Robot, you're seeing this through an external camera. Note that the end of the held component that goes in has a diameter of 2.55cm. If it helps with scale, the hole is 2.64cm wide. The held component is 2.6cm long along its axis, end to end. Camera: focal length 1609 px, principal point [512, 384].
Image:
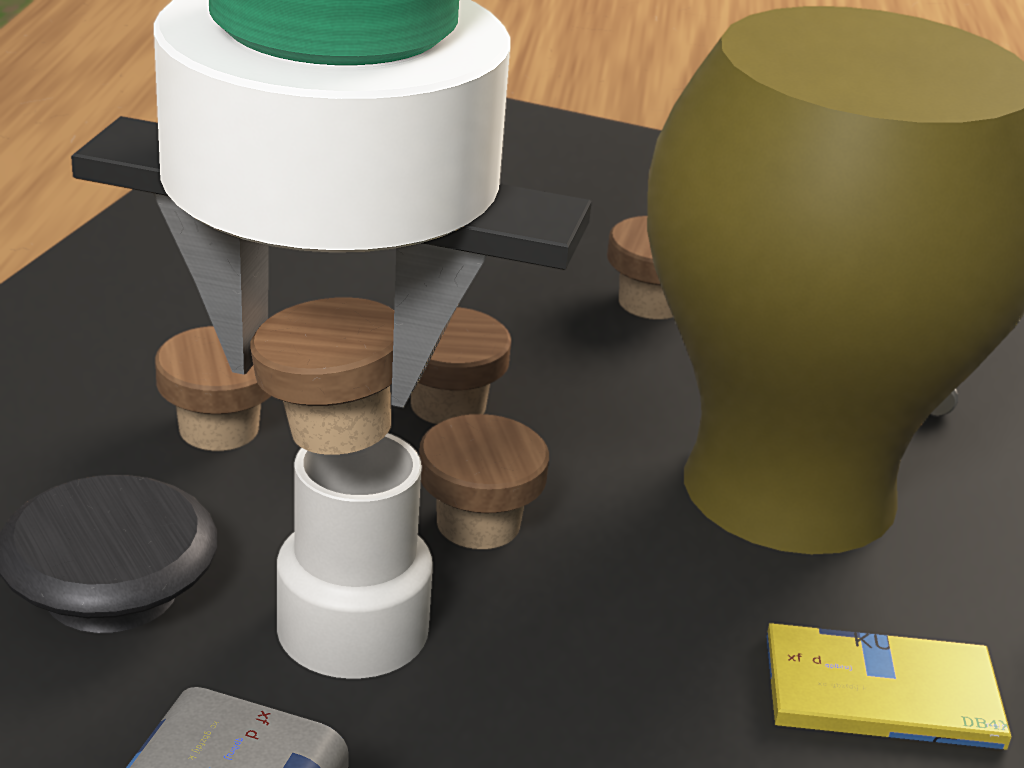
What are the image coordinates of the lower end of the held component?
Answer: [341, 427]

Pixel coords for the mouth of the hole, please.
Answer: [358, 462]

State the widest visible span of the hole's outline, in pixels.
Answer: 110 px

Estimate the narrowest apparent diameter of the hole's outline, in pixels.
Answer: 63 px

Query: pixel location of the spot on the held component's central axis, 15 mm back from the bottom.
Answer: [333, 372]

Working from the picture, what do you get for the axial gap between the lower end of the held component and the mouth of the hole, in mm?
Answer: 11 mm

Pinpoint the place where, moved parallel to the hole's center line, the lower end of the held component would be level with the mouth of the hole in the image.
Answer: [340, 464]

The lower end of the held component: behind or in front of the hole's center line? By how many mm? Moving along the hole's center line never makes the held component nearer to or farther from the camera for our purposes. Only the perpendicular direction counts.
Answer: in front, 1 mm

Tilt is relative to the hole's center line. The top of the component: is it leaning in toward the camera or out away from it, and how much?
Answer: Out away from the camera, 2 degrees

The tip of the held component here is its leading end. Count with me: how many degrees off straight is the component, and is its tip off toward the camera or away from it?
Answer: 2 degrees, toward the camera.

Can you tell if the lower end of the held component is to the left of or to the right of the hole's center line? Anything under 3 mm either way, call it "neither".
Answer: left

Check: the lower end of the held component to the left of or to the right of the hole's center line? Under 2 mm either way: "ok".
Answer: left

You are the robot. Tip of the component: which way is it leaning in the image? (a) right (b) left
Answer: a

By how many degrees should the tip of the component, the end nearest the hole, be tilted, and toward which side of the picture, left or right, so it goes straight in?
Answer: 8° to the left

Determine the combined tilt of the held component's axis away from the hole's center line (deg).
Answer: 9°
